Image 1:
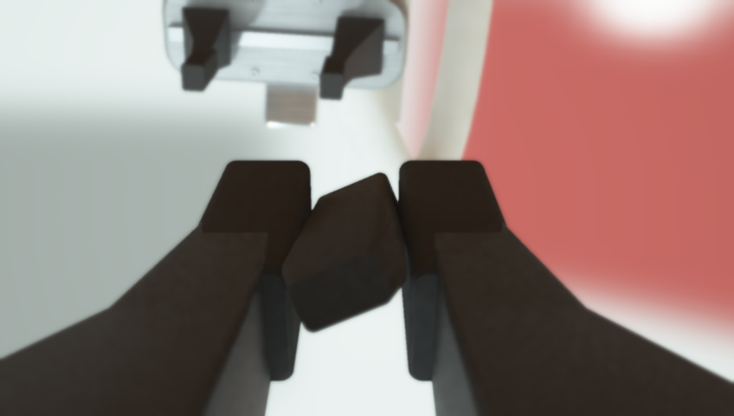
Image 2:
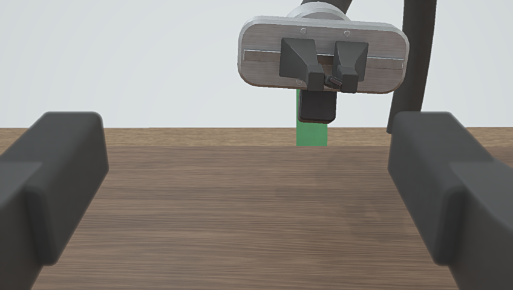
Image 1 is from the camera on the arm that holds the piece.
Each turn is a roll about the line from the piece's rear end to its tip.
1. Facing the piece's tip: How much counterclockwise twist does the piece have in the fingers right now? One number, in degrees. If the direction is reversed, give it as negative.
-23
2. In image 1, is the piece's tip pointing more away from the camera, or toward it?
Away
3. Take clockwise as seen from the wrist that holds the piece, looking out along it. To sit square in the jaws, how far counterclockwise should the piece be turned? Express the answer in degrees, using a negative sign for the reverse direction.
-23
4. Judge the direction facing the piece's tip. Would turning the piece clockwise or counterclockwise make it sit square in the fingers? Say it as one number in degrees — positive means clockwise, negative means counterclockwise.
-23
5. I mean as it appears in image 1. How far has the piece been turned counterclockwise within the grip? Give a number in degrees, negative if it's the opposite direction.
+23
